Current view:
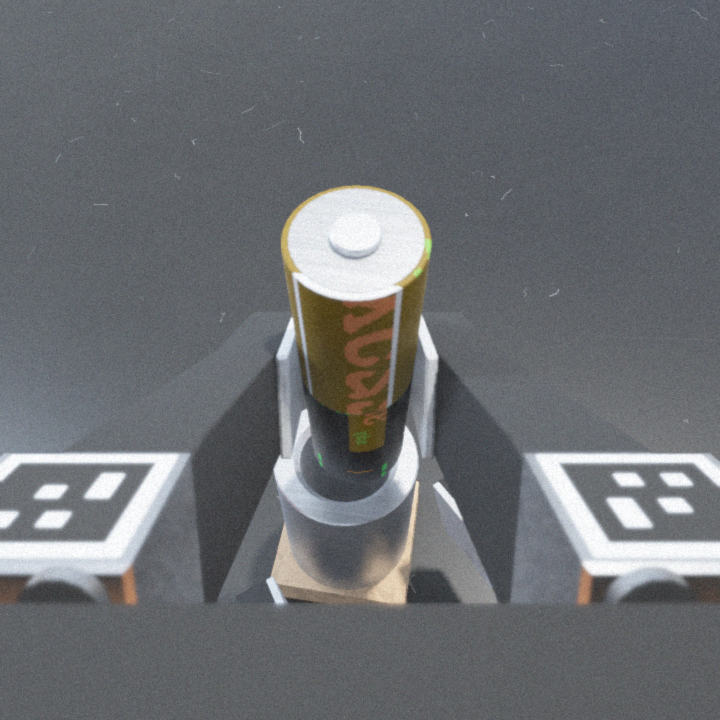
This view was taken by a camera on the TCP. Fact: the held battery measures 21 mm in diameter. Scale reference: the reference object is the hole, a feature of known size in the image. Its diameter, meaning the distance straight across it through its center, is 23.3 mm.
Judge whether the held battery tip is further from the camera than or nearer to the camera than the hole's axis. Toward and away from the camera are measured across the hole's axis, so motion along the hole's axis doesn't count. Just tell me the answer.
nearer
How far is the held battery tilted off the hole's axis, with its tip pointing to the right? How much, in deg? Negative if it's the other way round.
0
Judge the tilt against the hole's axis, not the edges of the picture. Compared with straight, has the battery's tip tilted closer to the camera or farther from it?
Farther from the camera.
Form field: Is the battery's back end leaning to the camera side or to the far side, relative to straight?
The back end leans 8° to the camera side.
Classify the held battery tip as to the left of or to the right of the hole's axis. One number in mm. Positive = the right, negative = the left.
2.9
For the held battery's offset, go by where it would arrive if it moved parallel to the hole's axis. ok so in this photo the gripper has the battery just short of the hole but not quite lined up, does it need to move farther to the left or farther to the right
farther to the left
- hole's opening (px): [345, 456]
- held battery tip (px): [357, 440]
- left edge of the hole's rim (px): [299, 457]
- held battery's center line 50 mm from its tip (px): [356, 319]
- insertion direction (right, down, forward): [0.00, 0.63, 0.78]
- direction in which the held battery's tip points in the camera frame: [0.00, 0.52, 0.85]
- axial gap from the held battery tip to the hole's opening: 12.1 mm
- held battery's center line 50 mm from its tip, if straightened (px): [358, 288]
